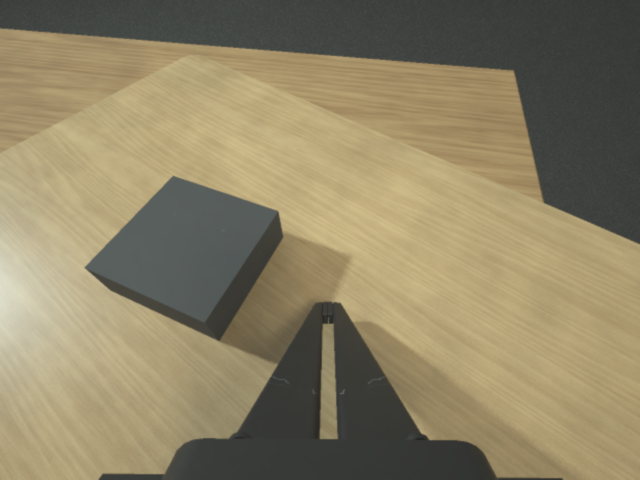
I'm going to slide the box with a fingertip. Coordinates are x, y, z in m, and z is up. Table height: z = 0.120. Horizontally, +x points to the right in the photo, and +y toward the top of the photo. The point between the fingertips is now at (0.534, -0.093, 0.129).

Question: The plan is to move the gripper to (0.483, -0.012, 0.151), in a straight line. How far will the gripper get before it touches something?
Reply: About 0.049 m

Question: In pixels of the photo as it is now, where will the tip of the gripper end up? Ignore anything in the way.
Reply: (241, 166)

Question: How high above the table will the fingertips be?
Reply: 0.031 m

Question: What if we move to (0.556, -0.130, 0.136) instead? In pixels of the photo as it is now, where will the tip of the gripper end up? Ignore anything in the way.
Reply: (379, 376)
